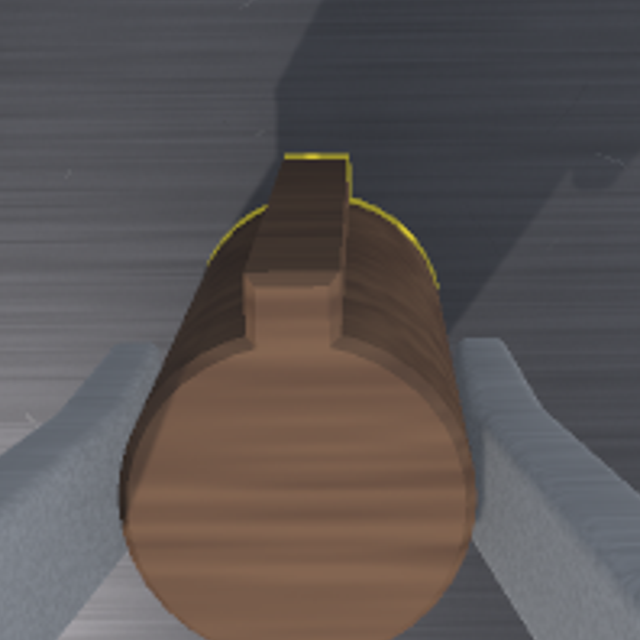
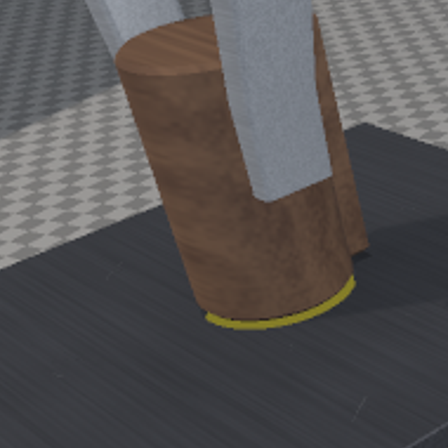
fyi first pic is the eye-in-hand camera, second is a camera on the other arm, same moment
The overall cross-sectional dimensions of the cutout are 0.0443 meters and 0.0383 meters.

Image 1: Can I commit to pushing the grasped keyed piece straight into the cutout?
Yes. It's lined up and straight, so guide it straight in.

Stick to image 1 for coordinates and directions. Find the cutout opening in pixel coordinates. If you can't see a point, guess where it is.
(319, 312)

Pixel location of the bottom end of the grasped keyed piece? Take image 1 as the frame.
(319, 314)

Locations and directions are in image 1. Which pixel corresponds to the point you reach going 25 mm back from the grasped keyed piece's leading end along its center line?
(311, 380)

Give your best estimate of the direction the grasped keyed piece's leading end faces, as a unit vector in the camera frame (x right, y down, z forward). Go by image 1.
[0.00, -0.16, 0.99]

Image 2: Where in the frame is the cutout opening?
(277, 288)

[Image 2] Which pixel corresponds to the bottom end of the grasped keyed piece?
(276, 284)

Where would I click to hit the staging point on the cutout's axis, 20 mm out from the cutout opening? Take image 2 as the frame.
(254, 210)

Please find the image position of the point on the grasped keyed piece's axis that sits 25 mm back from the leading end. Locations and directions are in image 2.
(247, 184)

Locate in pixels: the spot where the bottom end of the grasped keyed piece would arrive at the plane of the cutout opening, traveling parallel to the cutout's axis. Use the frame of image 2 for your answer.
(277, 288)

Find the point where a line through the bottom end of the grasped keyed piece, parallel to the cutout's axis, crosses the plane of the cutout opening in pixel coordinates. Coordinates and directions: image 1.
(319, 312)
